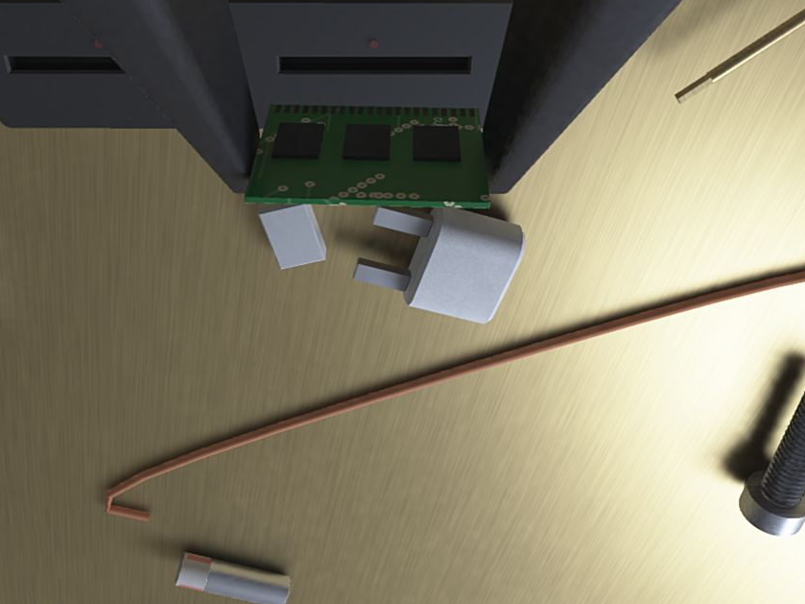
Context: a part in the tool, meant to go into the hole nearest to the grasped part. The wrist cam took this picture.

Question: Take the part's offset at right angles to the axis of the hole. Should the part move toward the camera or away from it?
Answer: away
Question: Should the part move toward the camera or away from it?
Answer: away
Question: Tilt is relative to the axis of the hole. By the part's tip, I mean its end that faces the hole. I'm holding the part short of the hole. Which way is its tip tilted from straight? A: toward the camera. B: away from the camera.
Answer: A
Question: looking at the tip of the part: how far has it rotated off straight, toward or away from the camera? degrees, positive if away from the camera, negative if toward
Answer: -4°
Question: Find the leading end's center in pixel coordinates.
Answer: (374,109)
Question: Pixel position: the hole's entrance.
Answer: (373,64)
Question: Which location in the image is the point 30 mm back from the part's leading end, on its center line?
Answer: (368,184)
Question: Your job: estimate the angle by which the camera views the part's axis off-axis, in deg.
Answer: 28 deg
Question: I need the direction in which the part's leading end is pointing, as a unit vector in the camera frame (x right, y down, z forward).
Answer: [0.04, -0.65, 0.76]
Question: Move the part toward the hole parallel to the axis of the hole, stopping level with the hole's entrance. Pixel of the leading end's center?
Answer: (373,59)
